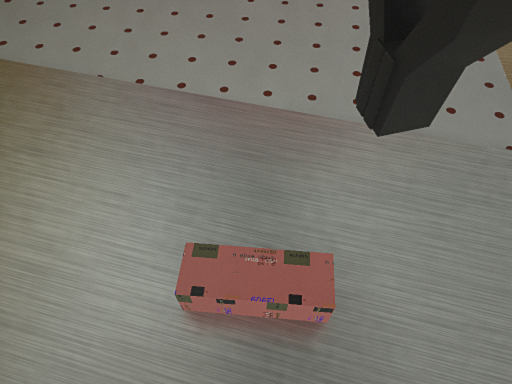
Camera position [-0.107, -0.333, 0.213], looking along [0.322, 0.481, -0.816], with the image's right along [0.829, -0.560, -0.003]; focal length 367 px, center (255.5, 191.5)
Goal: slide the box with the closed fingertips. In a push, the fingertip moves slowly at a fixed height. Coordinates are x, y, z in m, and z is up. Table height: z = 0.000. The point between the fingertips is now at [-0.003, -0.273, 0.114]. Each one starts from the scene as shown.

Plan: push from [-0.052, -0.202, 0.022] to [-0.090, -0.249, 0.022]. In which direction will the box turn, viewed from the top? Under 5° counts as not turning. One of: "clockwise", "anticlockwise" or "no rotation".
anticlockwise

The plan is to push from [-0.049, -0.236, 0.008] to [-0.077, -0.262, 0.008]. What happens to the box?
It slides, and turns counterclockwise by about 30° (seen from above).

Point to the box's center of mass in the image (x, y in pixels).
[256, 282]

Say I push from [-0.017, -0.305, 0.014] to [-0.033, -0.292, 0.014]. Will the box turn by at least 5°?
No.

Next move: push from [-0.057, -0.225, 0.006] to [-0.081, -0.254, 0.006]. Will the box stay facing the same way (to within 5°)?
No.

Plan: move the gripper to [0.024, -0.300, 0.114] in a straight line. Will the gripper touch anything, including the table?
No.
